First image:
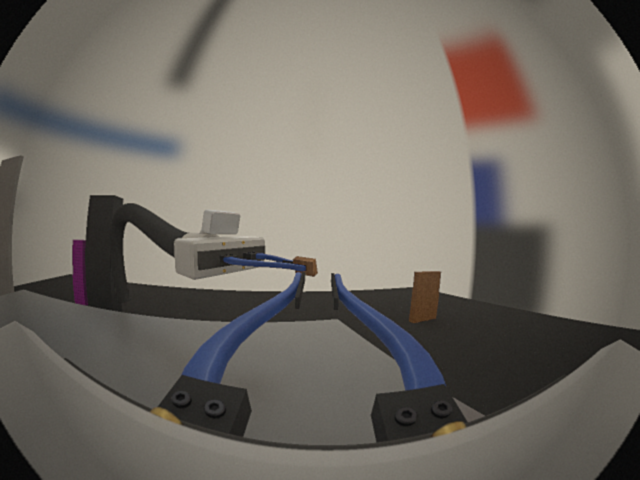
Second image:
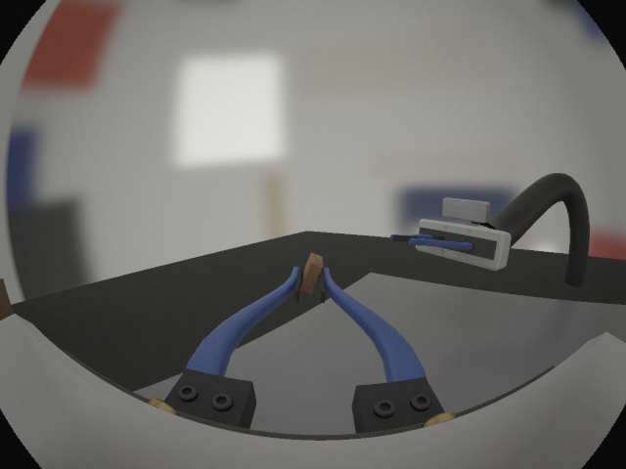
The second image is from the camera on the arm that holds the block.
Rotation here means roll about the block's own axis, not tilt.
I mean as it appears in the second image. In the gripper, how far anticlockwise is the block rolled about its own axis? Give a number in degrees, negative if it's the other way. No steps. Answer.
-20
